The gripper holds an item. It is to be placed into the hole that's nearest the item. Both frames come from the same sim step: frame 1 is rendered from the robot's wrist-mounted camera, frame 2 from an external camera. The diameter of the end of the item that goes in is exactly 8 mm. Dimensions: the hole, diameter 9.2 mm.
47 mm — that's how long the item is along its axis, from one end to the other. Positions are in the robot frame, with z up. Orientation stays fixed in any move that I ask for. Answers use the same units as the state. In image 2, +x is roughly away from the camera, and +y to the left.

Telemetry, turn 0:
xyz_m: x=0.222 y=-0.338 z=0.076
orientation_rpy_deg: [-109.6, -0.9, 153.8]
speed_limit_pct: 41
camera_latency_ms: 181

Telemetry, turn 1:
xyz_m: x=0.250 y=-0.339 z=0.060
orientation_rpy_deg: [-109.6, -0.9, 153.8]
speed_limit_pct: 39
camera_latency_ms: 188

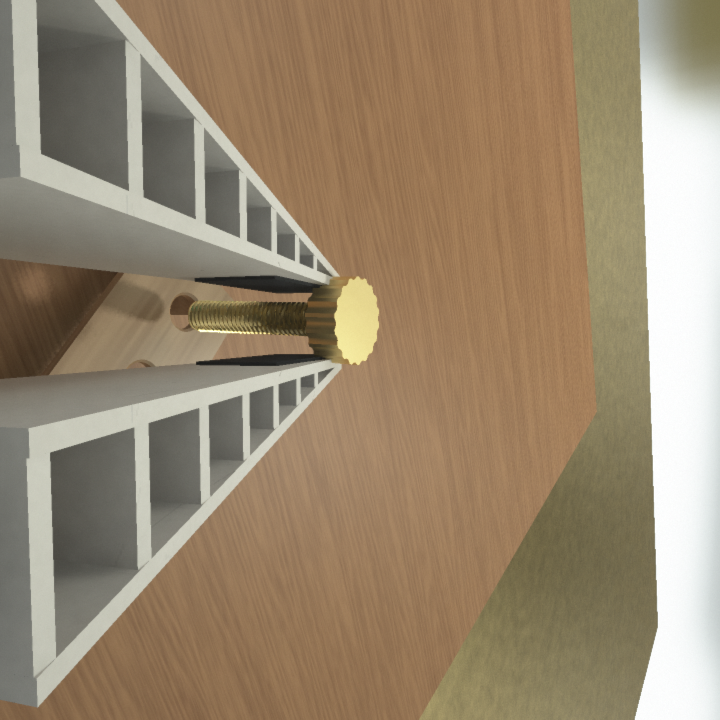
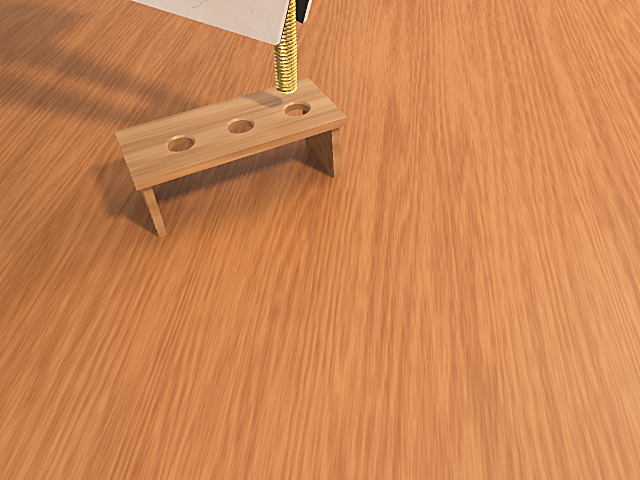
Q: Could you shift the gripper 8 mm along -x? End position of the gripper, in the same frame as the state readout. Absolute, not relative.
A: x=0.242 y=-0.339 z=0.060
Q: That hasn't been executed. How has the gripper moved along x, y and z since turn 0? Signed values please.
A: x=0.028 y=-0.001 z=-0.016
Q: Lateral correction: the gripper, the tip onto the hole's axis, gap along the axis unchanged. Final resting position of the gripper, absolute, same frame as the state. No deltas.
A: x=0.250 y=-0.342 z=0.060
